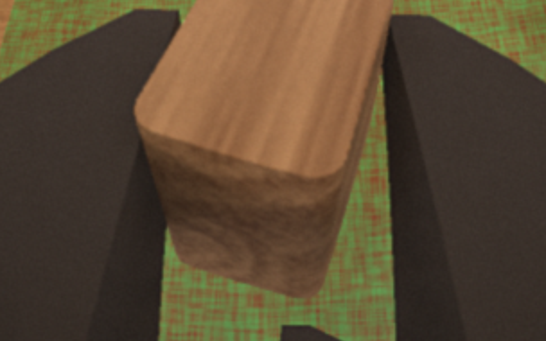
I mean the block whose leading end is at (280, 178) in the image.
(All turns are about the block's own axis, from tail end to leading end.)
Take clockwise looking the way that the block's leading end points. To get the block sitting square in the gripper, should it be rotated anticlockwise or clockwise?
Anticlockwise

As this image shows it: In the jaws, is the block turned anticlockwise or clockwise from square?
Clockwise
